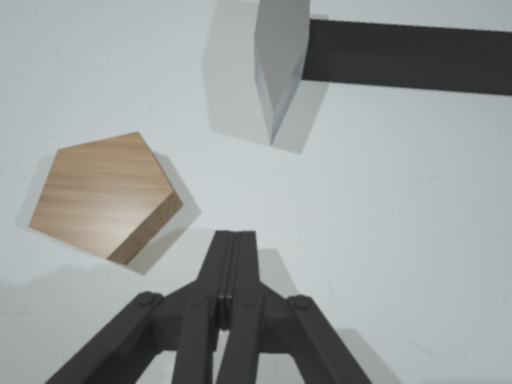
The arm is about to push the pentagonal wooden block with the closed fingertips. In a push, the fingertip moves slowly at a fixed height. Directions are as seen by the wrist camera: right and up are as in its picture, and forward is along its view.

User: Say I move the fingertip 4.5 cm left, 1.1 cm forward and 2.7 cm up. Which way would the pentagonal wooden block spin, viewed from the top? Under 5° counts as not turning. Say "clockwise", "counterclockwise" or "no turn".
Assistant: counterclockwise
